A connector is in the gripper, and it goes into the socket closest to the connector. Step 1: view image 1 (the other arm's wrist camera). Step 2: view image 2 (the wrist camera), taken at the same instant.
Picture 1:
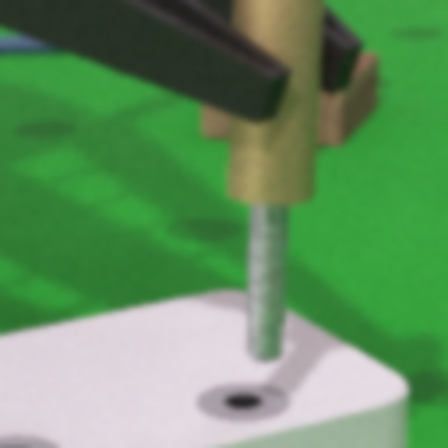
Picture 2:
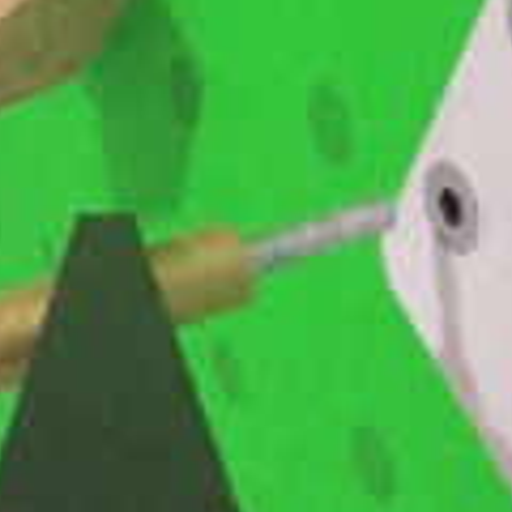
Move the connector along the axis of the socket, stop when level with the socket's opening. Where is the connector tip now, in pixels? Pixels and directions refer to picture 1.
(264, 407)
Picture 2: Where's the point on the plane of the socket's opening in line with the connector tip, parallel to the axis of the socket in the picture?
(436, 197)
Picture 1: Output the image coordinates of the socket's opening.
(243, 401)
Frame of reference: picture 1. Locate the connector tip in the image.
(264, 358)
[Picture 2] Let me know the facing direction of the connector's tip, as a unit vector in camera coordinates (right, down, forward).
[0.91, -0.30, 0.29]
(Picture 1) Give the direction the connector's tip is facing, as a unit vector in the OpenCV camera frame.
[-0.01, 0.96, 0.28]
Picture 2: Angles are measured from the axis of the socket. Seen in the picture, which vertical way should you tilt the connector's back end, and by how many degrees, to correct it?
Up, 3°
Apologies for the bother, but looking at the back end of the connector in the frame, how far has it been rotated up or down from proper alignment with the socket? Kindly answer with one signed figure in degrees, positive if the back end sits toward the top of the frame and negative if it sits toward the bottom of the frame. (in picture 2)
-3°
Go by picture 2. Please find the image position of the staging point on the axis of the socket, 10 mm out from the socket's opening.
(367, 231)
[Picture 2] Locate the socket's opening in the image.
(450, 208)
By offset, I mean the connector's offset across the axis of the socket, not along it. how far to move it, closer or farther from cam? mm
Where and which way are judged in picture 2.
closer, 2.3 mm
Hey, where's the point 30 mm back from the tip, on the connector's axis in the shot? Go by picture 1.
(275, 79)
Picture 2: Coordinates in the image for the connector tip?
(389, 210)
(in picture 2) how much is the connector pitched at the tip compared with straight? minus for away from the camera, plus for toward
+3°
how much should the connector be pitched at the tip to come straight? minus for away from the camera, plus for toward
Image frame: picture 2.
-3°
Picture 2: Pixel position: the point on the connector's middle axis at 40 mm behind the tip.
(29, 333)
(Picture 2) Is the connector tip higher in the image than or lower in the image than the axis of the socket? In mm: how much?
Higher, 1.5 mm
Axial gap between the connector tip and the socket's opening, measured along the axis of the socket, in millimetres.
5.7 mm
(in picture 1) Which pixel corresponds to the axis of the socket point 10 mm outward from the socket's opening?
(242, 316)
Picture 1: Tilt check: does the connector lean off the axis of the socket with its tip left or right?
Left
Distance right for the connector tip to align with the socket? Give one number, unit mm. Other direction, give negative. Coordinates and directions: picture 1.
-2.3
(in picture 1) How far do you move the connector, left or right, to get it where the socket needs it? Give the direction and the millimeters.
2.3 mm left
